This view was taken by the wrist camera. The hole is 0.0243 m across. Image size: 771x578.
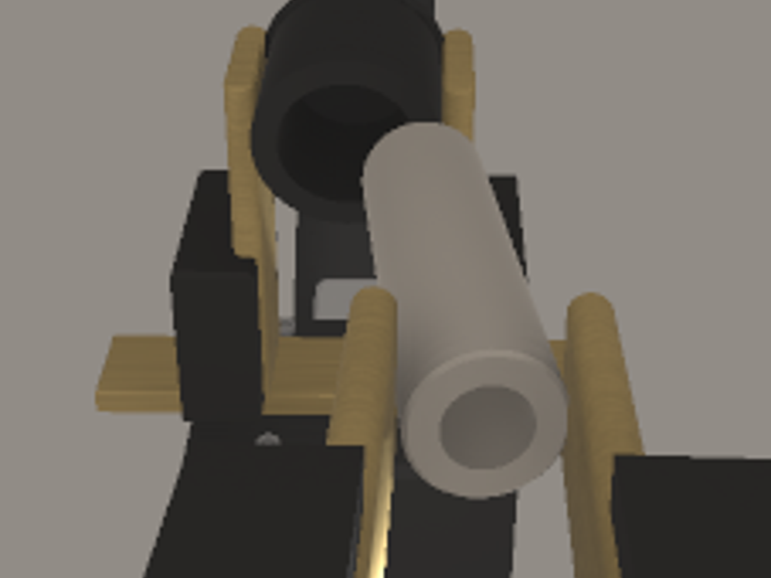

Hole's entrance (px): (346, 144)
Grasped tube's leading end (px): (423, 178)
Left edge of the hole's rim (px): (276, 140)
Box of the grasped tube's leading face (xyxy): [362, 122, 482, 232]
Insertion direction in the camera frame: [-0.01, -0.43, 0.90]
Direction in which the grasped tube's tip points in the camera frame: [-0.13, -0.29, 0.95]
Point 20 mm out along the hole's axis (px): (338, 213)
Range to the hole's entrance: 22.3 cm
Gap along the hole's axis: 12 mm
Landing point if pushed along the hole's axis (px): (423, 139)

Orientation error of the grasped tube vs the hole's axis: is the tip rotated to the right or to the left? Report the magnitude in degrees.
Left, 6 deg

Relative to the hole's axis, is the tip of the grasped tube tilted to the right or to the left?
Left

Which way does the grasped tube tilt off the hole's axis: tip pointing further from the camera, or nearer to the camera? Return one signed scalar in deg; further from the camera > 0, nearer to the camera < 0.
9

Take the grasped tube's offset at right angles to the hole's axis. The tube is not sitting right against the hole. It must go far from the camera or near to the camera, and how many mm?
Far from the camera, by 2 mm.

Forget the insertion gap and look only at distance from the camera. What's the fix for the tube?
Move it away from the camera.
